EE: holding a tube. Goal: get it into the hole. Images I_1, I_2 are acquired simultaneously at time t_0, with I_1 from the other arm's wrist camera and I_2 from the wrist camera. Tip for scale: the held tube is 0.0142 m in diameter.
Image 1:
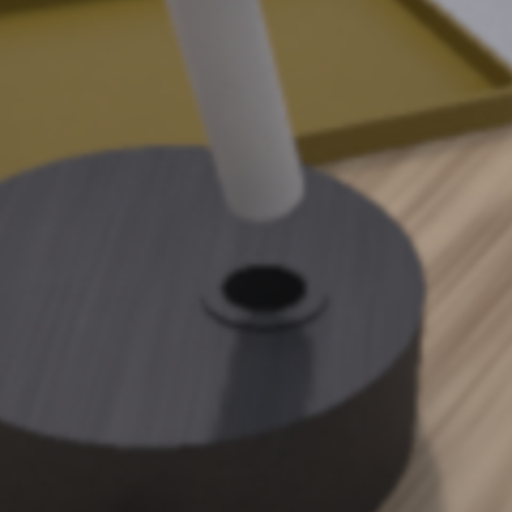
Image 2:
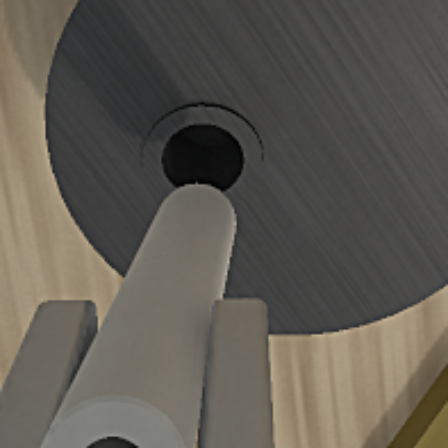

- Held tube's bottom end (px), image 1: [264, 191]
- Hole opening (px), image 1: [264, 288]
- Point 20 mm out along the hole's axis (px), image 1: [264, 197]
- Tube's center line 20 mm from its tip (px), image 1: [243, 112]
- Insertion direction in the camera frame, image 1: [-0.03, 0.85, 0.53]
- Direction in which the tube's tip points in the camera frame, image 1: [0.15, 0.67, 0.73]
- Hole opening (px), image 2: [203, 160]
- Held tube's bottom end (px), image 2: [196, 223]
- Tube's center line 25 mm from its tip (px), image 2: [181, 268]
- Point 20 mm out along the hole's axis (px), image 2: [193, 218]
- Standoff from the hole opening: 21 mm
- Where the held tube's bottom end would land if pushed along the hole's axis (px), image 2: [205, 163]
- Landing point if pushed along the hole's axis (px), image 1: [264, 285]
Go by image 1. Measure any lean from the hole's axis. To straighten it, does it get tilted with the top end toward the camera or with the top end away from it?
Top away
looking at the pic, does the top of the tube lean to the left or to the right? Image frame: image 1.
left
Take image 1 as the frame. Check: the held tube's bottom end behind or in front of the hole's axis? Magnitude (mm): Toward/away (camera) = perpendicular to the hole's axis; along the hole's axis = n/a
1 mm behind
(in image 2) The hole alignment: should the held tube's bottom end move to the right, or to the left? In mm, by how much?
1 mm left
